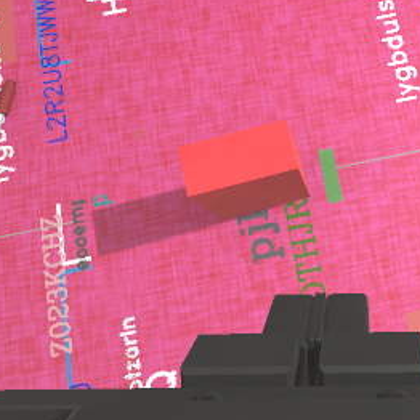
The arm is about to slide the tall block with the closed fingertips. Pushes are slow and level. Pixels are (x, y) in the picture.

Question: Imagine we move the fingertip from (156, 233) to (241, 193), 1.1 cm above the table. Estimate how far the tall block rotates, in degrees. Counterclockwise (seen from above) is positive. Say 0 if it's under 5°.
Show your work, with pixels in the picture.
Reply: In the picture, it goes mostly right.
The center of mass is at (251, 174). Projected to the push's height, it's at (258, 184).
The push's line passes through the center of mass.
Pushing right, through the center of mass, slides it with almost no turn.
Answer: 0
